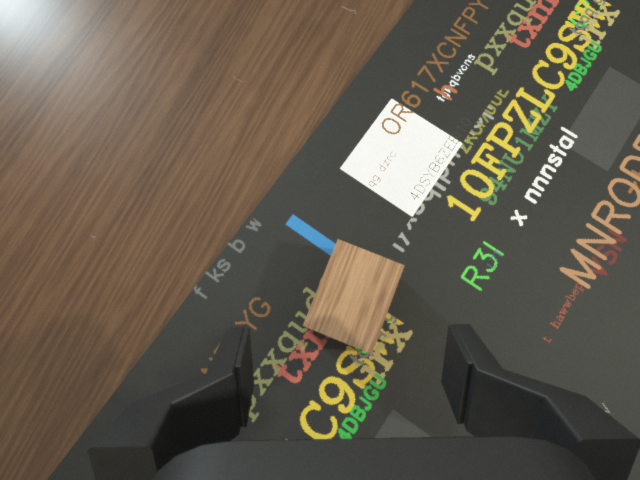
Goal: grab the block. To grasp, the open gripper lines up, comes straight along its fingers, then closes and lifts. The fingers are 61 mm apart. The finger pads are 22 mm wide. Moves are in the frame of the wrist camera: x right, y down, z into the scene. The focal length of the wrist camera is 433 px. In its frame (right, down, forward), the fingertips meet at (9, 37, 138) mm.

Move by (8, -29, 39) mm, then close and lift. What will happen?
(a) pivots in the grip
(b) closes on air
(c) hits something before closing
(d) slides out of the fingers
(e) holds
e
